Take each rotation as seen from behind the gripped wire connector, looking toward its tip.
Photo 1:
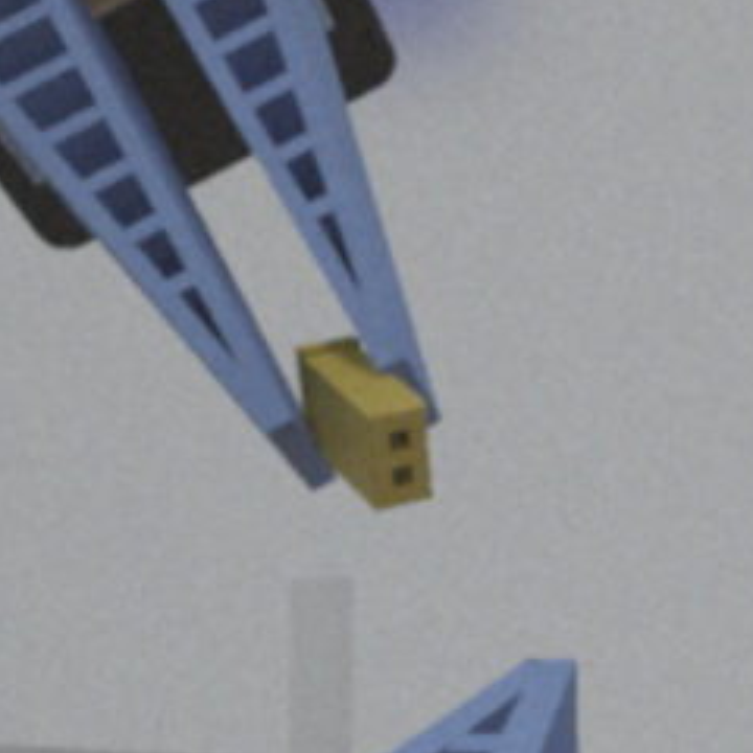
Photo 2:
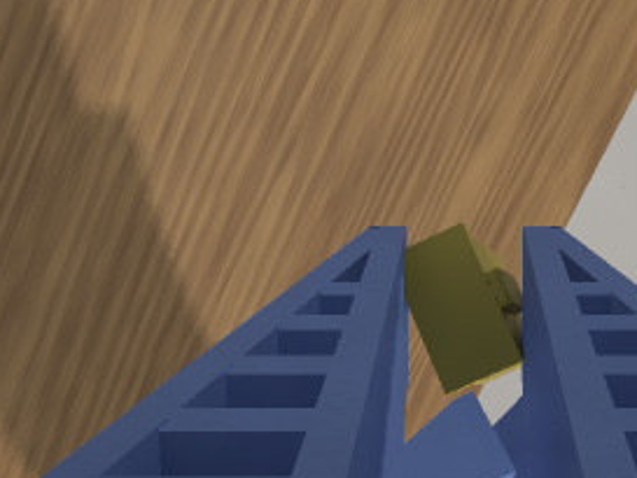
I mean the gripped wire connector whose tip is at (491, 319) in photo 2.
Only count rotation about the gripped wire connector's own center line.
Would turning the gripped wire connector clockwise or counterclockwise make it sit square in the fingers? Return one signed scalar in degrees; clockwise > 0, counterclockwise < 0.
24

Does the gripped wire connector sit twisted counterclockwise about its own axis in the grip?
Yes
